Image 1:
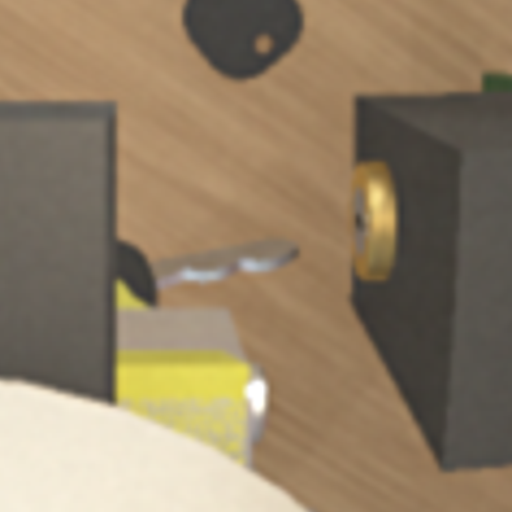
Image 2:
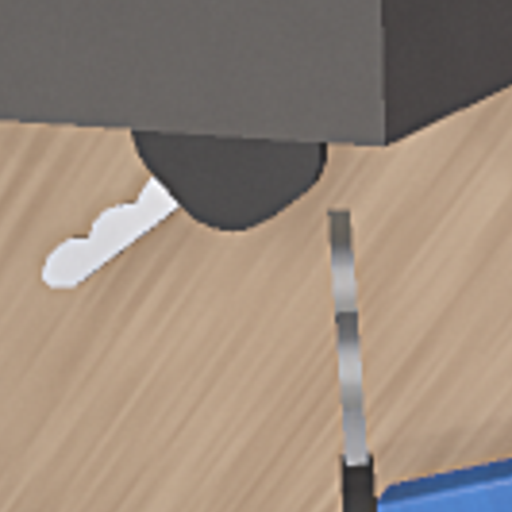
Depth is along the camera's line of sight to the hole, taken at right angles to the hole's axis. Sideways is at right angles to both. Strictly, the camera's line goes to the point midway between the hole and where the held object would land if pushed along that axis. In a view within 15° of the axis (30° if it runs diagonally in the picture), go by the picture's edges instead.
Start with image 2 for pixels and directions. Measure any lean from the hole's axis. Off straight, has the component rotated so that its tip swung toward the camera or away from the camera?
Away from the camera

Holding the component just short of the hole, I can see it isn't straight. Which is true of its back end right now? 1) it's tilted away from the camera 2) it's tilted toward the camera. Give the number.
2

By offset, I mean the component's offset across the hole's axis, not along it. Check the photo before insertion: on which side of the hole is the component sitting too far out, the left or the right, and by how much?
The right, 4.4 mm
